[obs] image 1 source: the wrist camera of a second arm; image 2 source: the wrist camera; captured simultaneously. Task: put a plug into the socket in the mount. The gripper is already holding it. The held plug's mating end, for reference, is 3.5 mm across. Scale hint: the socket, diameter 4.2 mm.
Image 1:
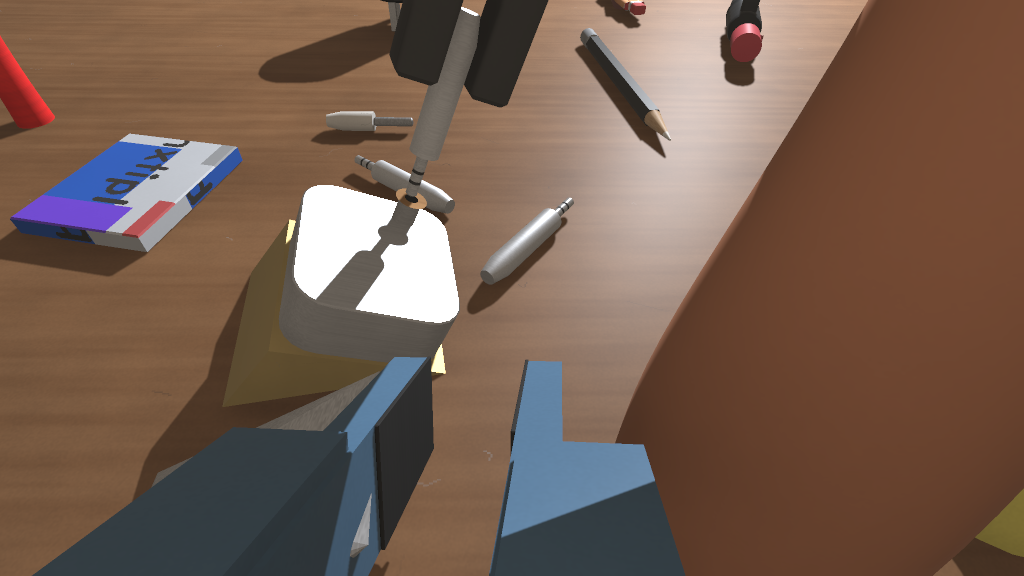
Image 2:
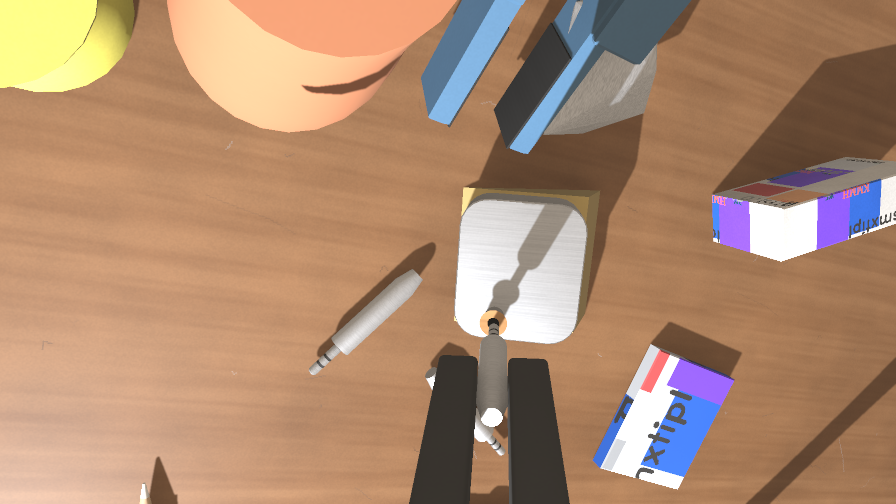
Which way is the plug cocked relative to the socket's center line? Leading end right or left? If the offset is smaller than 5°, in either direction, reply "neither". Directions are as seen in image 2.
neither

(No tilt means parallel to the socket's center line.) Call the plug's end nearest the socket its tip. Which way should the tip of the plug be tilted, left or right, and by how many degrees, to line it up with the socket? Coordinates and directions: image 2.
Right, 3 degrees

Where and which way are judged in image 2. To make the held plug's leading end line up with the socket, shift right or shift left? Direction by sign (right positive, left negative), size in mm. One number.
-0.4

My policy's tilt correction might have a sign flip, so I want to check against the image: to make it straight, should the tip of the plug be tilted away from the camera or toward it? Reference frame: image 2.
The tip should be tilted away from the camera.

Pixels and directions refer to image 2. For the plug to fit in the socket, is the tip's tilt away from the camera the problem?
No

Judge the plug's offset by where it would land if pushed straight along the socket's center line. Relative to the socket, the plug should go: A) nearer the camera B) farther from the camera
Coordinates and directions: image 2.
A

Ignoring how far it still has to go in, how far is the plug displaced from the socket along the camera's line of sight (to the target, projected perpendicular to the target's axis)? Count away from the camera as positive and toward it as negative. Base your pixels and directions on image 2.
+1.2 mm
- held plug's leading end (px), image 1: (410,194)
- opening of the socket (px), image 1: (411,198)
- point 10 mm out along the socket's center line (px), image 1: (422,171)
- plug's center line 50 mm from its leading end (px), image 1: (465,25)
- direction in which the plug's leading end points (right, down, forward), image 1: [-0.38, 0.76, 0.52]
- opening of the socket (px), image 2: (493,323)
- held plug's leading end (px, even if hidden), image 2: (493,327)
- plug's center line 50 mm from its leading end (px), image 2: (491,409)
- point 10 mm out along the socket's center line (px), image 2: (491,333)
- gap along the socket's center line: 0.6 mm
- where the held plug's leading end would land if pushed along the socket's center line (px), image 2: (493,326)
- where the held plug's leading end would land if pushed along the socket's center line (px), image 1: (410,196)

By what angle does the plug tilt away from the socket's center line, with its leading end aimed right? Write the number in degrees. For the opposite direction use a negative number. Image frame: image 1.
4

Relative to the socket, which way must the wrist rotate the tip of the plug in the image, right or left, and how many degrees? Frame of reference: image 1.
Left, 4 degrees
